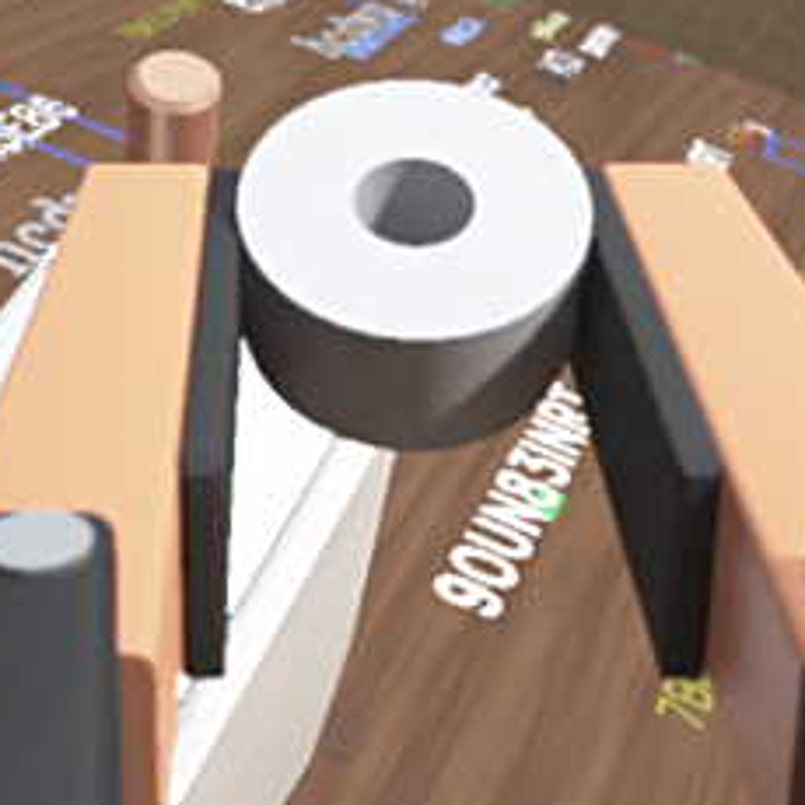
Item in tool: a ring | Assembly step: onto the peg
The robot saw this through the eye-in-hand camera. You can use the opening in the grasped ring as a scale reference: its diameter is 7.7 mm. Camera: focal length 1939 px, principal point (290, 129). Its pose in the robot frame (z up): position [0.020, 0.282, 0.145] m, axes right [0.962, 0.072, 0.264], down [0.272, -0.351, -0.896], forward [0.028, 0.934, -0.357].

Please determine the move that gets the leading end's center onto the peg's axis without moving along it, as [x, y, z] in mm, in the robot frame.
[-20.1, 21.7, 6.5]

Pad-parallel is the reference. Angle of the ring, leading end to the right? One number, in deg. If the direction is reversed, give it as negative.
0

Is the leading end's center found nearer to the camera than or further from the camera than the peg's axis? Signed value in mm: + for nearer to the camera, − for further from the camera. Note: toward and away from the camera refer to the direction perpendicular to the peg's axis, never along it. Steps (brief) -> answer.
Leading end at (406, 319), peg at (175, 75)
Gap along the axis ≈ 3.1 mm
Pushed straight on, it lands at (399, 350)
Its miss has a component of 238.4 px nearer to the camera
Scale that way ≈ 9.99 px/mm
Offset = 238.4 / 9.99 = 23.9 mm
=> +23.9

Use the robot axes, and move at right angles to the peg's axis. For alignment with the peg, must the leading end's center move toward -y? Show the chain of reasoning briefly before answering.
Move to the right ≈ -18.6 mm, along [0.99, 0.02, 0.13]
Move further from the camera ≈ 23.9 mm, along [-0.07, 0.92, 0.38]
y: -18.6 × 0.02 + 23.9 × 0.92 = 21.6 mm
=> no

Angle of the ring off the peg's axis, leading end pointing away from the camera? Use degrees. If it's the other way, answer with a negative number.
+1

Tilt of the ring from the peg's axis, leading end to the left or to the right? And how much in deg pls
right, 6°

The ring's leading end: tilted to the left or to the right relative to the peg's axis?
right

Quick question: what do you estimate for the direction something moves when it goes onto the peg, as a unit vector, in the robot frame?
[0.11, 0.38, -0.92]

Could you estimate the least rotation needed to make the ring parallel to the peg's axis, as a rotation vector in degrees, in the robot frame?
[-2, 5, 2]

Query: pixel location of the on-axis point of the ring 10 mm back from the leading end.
(413, 216)

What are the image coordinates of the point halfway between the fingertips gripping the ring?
(403, 251)

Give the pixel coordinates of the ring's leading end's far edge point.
(415, 200)

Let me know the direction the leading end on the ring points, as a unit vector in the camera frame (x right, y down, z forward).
[0.00, 0.71, 0.70]

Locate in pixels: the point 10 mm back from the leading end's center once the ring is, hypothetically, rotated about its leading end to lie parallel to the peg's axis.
(429, 215)

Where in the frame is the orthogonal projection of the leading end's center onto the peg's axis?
(178, 44)
